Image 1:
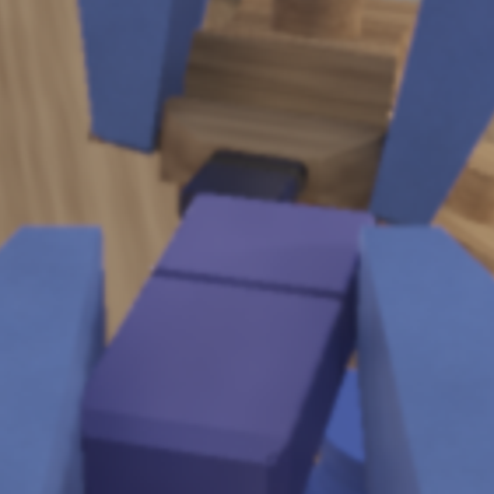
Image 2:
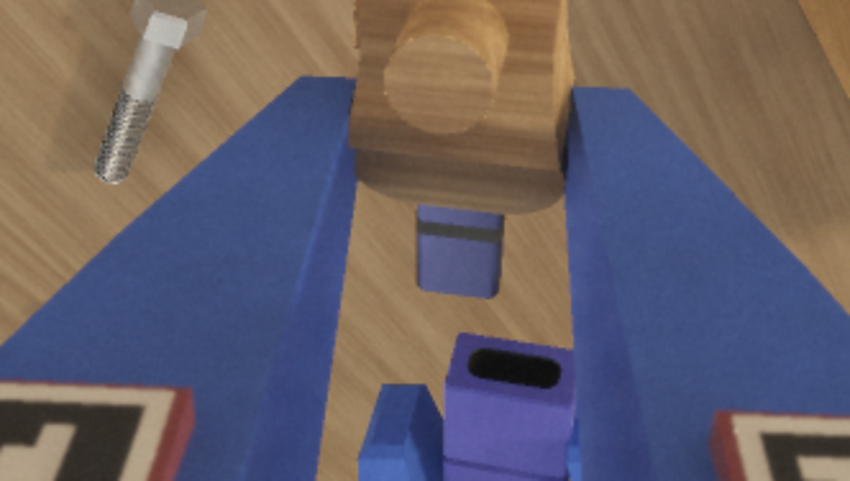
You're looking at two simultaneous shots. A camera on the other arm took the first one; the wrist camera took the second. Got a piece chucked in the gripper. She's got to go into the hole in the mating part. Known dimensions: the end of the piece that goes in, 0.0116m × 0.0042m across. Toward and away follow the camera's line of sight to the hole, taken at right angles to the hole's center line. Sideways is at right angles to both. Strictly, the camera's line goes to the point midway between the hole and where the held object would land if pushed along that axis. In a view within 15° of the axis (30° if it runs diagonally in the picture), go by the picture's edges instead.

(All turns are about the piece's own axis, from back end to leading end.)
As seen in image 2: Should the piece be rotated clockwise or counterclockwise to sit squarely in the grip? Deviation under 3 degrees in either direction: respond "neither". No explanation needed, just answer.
counterclockwise
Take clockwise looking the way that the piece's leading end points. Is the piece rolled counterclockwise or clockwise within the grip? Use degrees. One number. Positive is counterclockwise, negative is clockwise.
-8
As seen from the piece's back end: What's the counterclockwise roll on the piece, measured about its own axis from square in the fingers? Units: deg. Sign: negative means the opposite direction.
-8
